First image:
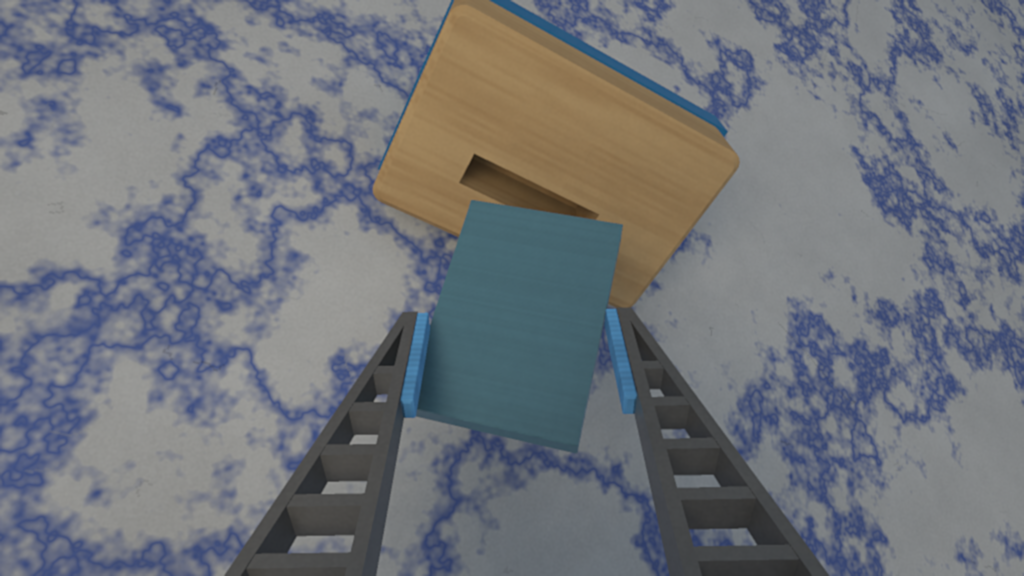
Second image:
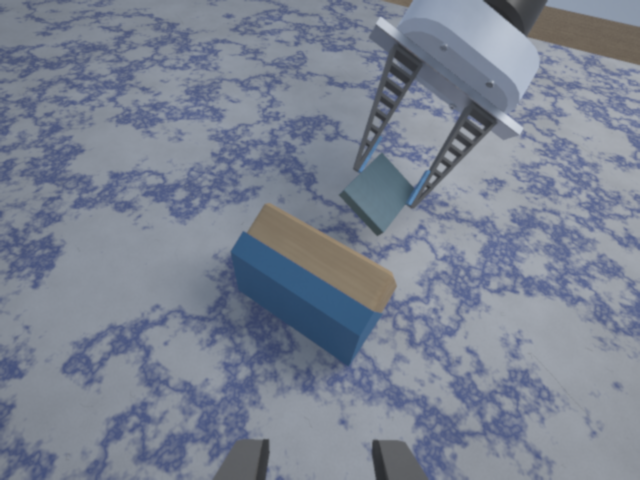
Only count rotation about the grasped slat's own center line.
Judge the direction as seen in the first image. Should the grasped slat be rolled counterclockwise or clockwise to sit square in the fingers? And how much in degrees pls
4° clockwise
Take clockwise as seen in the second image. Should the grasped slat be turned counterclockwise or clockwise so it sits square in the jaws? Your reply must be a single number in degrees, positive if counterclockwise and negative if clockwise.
4
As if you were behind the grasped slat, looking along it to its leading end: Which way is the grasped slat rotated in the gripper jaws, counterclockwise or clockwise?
counterclockwise
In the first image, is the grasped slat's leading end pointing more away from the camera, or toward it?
away
